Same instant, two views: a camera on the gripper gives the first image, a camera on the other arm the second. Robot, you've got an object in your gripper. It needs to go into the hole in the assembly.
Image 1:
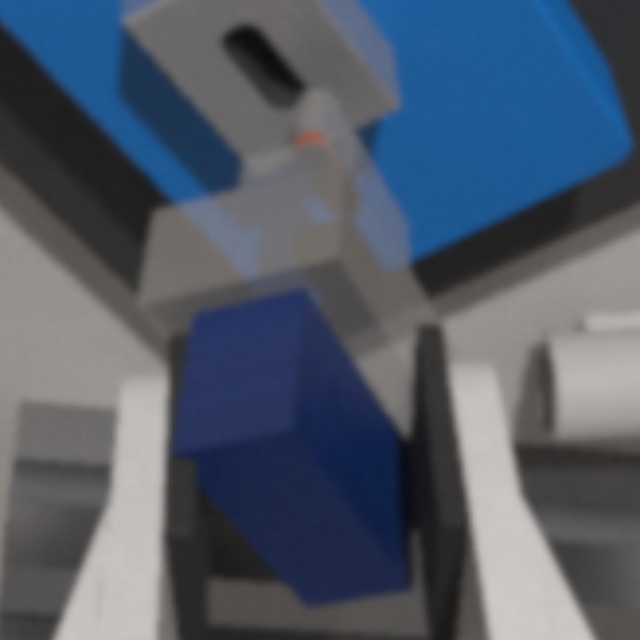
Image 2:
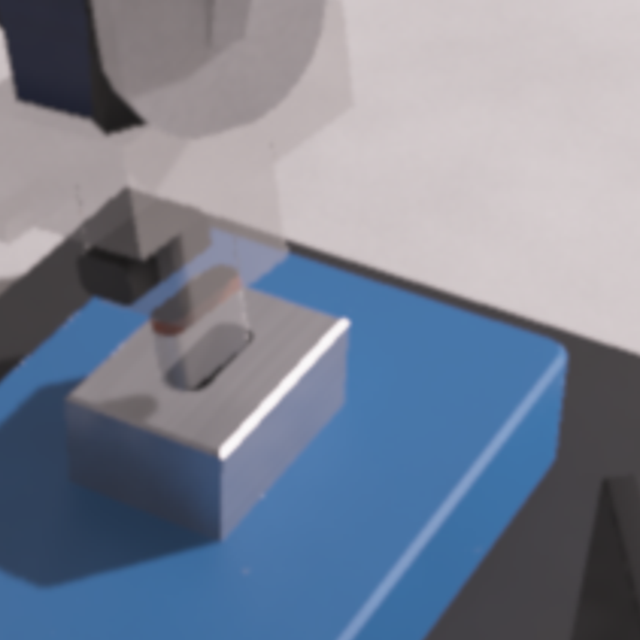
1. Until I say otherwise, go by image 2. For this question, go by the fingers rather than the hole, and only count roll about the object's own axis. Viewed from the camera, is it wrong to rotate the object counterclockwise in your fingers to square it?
Yes

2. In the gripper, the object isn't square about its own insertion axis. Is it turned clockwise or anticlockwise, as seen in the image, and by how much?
anticlockwise, 24°

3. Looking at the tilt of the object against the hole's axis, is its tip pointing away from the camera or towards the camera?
towards

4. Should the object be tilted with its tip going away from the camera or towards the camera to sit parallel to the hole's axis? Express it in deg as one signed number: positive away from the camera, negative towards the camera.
+4

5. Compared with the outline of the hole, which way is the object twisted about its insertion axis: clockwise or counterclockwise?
It's twisted clockwise.

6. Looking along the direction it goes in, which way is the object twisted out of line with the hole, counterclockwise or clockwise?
It's twisted 8° clockwise out of line.

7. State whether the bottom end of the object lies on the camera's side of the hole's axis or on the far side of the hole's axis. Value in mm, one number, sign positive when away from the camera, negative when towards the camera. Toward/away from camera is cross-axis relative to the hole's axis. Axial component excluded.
-7.3

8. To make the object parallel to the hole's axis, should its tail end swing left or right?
right

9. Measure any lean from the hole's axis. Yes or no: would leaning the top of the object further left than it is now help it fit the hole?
no
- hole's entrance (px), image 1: (265, 67)
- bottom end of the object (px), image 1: (332, 125)
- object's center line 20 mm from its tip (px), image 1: (319, 281)
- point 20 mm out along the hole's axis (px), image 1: (273, 205)
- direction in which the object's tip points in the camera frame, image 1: [0.06, -0.74, 0.68]
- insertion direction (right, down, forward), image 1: [-0.07, -0.68, 0.73]
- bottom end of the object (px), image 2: (205, 363)
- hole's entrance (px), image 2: (209, 356)
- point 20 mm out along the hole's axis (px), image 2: (210, 179)
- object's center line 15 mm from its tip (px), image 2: (183, 221)
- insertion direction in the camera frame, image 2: [0.01, 0.81, 0.59]
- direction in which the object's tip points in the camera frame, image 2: [0.14, 0.84, 0.53]
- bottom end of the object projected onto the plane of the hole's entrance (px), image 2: (205, 403)
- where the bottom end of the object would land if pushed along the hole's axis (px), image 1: (329, 95)

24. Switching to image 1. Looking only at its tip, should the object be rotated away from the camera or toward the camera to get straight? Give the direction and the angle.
Away from the camera, 5°

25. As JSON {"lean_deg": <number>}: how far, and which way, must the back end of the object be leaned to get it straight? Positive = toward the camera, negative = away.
{"lean_deg": 5}
